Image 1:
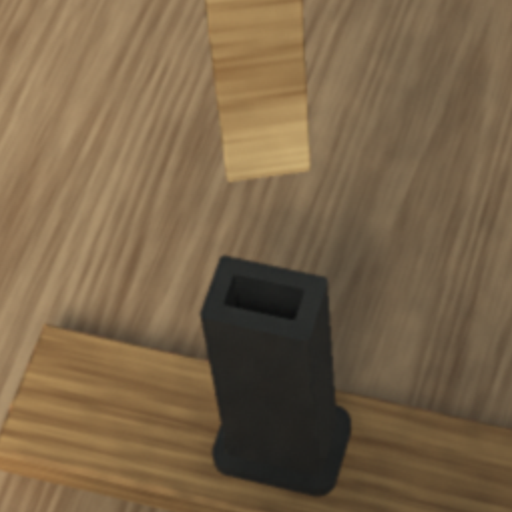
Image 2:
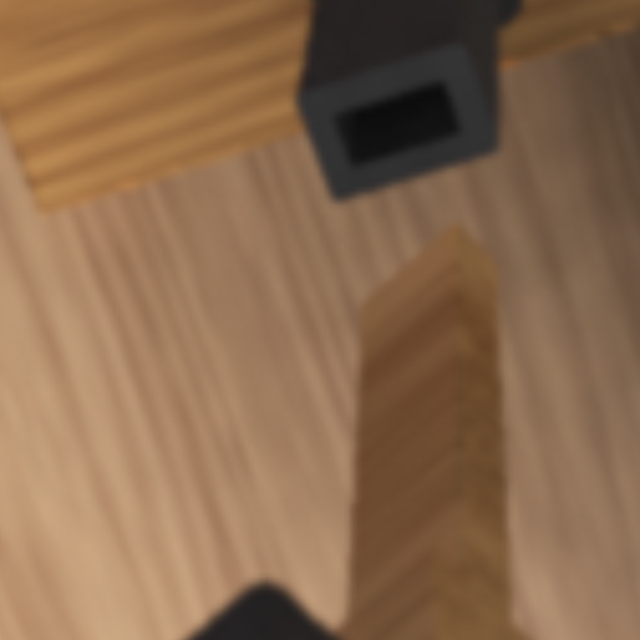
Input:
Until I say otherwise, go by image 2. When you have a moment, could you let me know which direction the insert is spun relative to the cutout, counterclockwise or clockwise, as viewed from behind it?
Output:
Counterclockwise

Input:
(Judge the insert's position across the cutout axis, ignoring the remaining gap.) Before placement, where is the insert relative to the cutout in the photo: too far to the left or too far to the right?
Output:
It's too far to the right.

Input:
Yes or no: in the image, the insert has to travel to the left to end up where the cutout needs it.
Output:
Yes
